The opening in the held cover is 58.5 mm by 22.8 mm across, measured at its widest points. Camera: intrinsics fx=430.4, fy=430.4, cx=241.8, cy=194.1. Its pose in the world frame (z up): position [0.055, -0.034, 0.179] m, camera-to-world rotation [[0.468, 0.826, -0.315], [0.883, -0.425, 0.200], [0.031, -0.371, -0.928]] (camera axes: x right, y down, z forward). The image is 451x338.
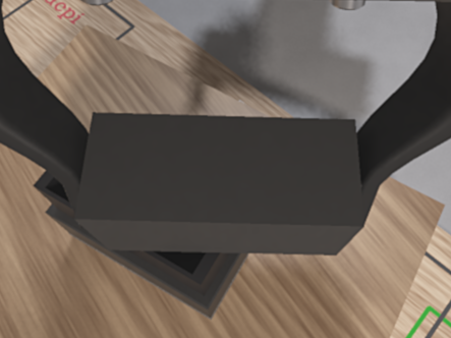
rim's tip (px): (135, 202)
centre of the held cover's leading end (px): (224, 207)
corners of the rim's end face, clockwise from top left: (78, 130), (240, 220), (200, 285), (32, 185)
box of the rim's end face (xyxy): [32, 130, 240, 285]
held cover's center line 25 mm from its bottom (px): (222, 171)
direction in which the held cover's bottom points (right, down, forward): [-0.02, 0.36, 0.93]
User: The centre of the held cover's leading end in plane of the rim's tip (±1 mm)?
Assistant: yes
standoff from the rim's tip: 1 mm
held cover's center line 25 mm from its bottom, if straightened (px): (224, 170)
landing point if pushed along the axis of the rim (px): (224, 208)
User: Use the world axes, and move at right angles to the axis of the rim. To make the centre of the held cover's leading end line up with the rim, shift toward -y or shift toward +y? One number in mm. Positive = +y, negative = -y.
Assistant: -22
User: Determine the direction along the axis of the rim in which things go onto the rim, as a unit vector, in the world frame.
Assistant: [0.00, 0.00, -1.00]
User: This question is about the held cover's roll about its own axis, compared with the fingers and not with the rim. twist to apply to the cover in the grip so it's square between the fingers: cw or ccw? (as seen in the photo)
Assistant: ccw
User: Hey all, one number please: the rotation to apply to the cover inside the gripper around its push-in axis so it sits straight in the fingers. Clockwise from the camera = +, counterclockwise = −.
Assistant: -2°
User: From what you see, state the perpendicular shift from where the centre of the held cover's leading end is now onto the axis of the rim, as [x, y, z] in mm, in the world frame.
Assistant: [-13.2, -21.9, 0.0]
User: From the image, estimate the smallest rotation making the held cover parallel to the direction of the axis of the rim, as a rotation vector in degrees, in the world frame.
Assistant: [-1, 0, 0]
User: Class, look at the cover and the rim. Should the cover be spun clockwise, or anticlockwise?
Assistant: clockwise
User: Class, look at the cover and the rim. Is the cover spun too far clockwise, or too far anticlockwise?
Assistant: anticlockwise
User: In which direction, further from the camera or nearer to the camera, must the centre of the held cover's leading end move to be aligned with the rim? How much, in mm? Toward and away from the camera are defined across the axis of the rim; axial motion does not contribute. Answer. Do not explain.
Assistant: further, 9 mm
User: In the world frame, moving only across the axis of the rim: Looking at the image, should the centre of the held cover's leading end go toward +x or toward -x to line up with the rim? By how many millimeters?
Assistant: -x, 13 mm
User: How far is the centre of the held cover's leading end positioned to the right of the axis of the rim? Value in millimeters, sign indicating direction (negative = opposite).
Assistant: 24
